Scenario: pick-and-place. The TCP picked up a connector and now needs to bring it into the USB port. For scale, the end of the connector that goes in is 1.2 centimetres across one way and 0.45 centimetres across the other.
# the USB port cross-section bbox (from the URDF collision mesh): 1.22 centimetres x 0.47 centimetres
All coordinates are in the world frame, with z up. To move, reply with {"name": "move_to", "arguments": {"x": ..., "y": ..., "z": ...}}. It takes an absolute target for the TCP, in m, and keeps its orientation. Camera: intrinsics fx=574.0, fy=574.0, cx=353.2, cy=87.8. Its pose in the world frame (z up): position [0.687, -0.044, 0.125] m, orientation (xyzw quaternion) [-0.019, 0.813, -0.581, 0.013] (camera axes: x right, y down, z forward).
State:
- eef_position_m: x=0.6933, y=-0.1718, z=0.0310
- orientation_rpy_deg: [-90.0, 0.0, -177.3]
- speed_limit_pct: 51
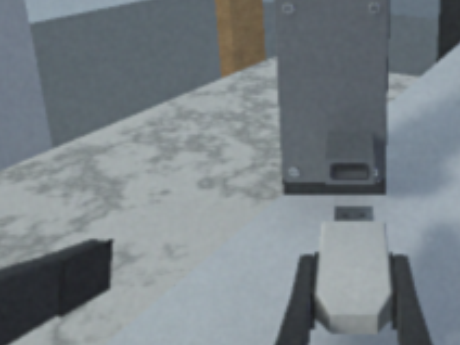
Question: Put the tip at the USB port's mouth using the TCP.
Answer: {"name": "move_to", "arguments": {"x": 0.6963, "y": -0.2038, "z": 0.0284}}
